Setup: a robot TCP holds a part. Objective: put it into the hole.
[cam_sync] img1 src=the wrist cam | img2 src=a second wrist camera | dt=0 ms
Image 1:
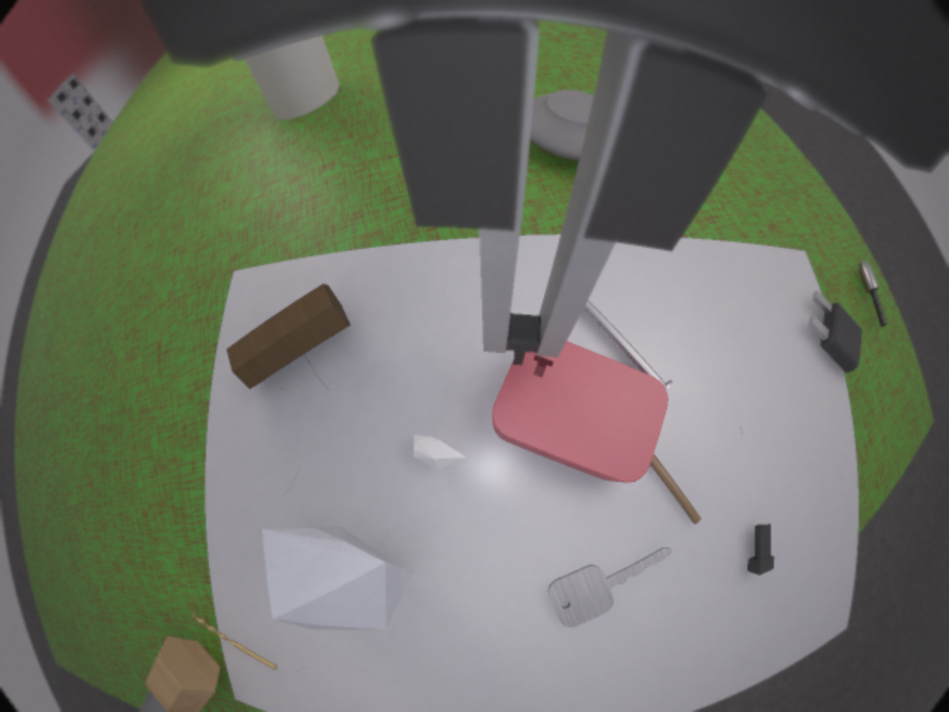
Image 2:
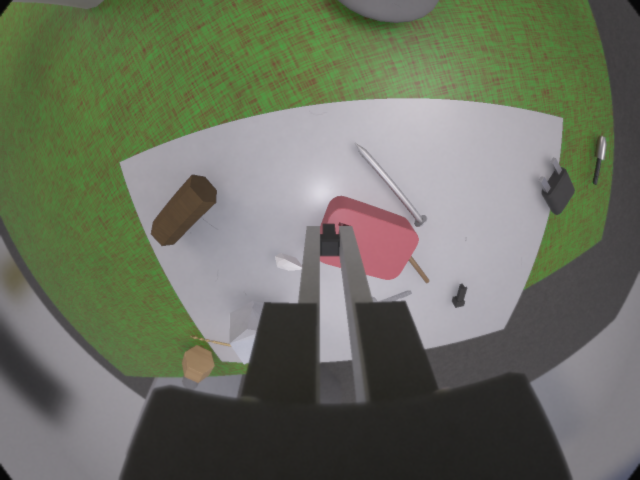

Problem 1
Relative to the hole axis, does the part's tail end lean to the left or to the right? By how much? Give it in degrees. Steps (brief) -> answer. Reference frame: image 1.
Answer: Leading end at (518, 355)
20 mm back along its center line: (523, 334)
If it were straight, that would be at (521, 336)
The difference has a component of 0.2 px to the right
At about 3.14 px/mm, that's 0.2 / 3.14 = 0.1 mm
Its tail end leans asin(0.1 / 20) = 0° that way
Answer: 0°
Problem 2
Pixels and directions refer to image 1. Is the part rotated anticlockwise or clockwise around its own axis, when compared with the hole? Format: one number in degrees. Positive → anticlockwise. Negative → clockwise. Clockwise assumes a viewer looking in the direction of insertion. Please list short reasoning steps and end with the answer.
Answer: Across its leading end, its midline runs from (508, 355) to (527, 356)
Matched to the hole, that would run from (509, 352) to (527, 359)
So it's rolled about 18° anticlockwise
Answer: +18
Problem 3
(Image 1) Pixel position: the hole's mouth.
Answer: (541, 366)
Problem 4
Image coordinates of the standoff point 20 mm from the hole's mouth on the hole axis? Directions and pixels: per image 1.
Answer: (548, 350)
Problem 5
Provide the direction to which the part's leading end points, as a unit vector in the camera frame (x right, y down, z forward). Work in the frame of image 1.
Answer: [0.03, 0.34, 0.94]
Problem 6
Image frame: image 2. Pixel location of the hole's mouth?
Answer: (342, 229)
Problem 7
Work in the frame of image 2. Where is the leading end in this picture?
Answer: (328, 228)
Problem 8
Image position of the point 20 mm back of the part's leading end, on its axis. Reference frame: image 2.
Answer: (329, 244)
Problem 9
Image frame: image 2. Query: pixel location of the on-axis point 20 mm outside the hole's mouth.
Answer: (345, 245)
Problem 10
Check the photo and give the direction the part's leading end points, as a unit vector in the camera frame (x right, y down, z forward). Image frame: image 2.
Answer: [0.00, -0.46, 0.89]
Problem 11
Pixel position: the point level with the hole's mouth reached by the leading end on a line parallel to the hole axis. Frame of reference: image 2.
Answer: (328, 225)
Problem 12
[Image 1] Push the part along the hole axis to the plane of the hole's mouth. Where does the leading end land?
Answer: (517, 359)
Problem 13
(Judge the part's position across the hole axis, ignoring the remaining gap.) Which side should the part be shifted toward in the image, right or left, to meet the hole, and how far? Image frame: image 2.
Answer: Right, 8.9 mm
